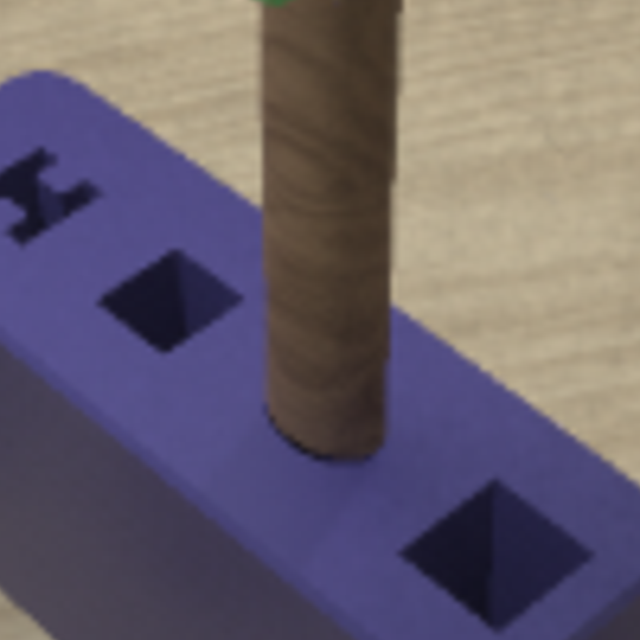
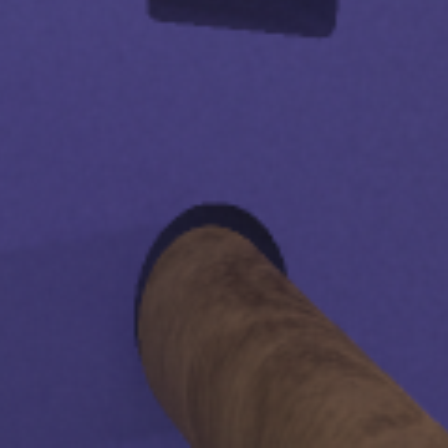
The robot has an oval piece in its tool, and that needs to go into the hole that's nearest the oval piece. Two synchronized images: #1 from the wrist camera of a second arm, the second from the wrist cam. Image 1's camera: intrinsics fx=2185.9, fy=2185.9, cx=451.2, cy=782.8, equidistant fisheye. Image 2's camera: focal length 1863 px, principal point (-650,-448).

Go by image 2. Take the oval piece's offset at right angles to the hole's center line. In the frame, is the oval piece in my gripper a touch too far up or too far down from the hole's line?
down
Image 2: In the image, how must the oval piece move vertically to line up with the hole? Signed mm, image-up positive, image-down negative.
+0.7 mm
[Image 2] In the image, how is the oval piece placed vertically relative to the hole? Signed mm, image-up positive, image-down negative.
-0.7 mm
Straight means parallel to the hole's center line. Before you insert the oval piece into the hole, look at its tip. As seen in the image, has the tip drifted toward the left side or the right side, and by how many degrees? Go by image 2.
The left side, 3 degrees
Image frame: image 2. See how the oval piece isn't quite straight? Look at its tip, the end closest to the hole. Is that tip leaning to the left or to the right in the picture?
Left
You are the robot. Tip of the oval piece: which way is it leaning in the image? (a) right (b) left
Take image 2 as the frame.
b
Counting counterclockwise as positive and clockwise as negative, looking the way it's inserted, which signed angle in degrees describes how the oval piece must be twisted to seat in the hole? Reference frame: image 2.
-6°
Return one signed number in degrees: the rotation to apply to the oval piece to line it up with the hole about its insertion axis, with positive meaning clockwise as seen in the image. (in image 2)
6
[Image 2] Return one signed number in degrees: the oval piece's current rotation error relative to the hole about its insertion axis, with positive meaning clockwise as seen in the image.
-6
